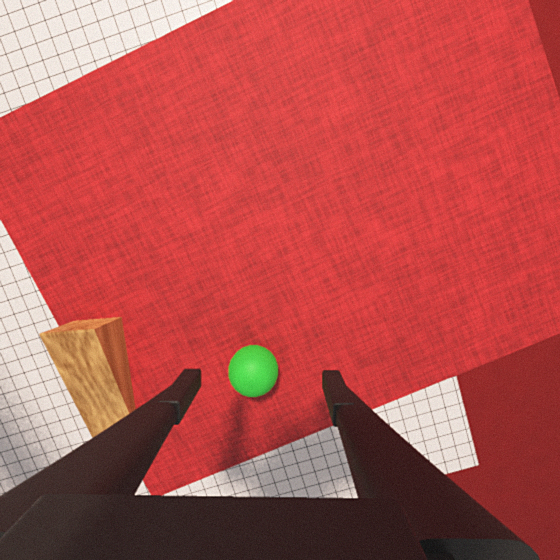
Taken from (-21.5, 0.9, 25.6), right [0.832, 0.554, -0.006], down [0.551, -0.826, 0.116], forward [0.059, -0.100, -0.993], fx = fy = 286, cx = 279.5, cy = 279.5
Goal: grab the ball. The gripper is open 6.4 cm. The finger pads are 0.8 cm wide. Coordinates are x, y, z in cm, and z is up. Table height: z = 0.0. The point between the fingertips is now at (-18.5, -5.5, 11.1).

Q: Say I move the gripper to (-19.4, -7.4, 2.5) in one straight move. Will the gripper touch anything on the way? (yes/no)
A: no

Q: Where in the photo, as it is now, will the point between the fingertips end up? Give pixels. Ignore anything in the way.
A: (248, 344)

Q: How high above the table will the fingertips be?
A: 2.5 cm
